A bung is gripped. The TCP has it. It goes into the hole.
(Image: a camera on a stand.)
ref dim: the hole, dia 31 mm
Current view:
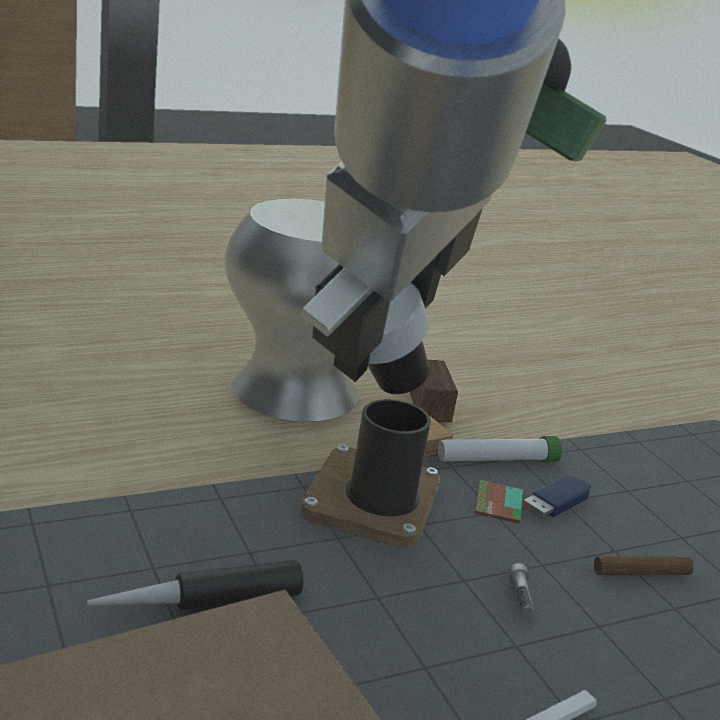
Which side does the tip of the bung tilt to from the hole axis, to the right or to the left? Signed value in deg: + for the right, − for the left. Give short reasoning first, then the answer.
Tip at (403, 373)
30 mm back along its center line: (385, 331)
If it were straight, that would be at (412, 318)
The difference has a component of 24.1 px to the left
At about 2.1 px/mm, that's 24.1 / 2.1 = 11.5 mm
Its upper end leans asin(11.5 / 30) = 23° that way, so its tip points to the right
=> 23
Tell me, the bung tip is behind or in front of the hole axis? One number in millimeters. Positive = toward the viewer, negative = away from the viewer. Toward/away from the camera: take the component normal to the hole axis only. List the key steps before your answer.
Tip at (403, 373), hole at (396, 415)
Gap along the axis ≈ 21.3 mm
Pushed straight in, it lands at (396, 411)
Its miss has a component of 3.9 px away from the viewer
Scale that way ≈ 0.94 px/mm
Offset = 3.9 / 0.94 = 4.1 mm
=> -4.1
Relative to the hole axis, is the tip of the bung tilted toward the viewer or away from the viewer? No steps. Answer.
away
